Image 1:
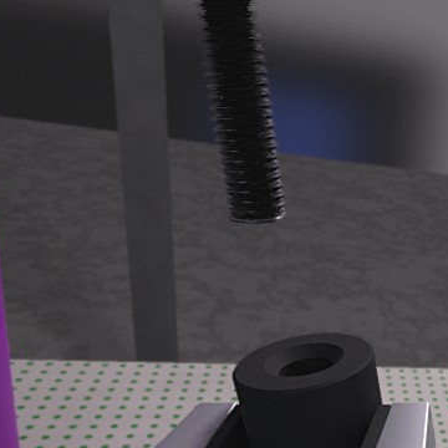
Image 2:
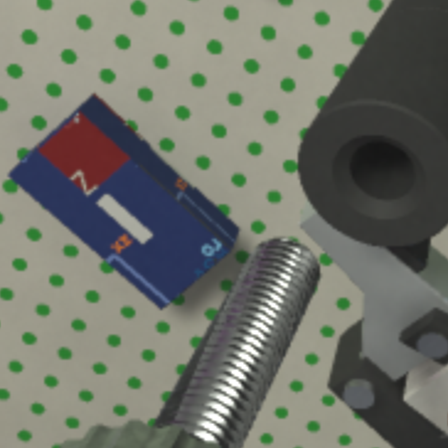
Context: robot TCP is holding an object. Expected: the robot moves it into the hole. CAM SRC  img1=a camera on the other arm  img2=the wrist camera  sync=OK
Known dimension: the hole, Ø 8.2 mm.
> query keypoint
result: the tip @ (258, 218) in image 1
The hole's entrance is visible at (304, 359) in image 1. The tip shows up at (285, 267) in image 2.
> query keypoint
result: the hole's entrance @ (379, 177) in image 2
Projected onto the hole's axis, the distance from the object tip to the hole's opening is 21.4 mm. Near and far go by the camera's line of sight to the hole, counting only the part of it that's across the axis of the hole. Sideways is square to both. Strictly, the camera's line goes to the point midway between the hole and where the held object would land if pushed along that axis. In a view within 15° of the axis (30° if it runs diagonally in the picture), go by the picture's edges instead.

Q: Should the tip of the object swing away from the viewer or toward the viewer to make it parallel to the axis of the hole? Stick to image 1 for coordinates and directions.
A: Toward

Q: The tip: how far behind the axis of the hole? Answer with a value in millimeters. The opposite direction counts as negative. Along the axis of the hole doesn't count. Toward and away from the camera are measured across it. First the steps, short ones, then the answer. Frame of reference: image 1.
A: Image 1: tip at (258, 218), hole at (304, 359)
Image 2: tip at (285, 267), hole at (379, 177)
Let g be the gap along the axis, d the offset away from image 1's camera, and s the offset to the right in image 1
s ≈ -2.0 mm
In image 1 it looks 21.5 mm out along the axis: 0.92 g + 0.4 d = 21.5
In image 2 it looks -4.5 mm across the axis (right is positive): -1.0 d - 0.08 s = -4.5
Solving: g = 21.3 mm, d = 4.7 mm
Answer: 4.7

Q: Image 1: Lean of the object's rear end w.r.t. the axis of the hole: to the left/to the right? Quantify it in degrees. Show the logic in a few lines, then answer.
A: Tip at (258, 218)
20 mm back along its center line: (236, 71)
If it were straight, that would be at (225, 71)
The difference has a component of 10.4 px to the right
At about 8.25 px/mm, that's 10.4 / 8.25 = 1.3 mm
Its rear end leans asin(1.3 / 20) = 4° that way, so its tip points to the left
Answer: Right, 4 degrees
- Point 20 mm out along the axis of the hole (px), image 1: (277, 233)
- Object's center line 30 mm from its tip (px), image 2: (201, 430)
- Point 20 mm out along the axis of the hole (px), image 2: (334, 263)
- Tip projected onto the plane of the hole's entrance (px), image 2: (338, 175)
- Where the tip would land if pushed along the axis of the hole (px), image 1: (288, 350)
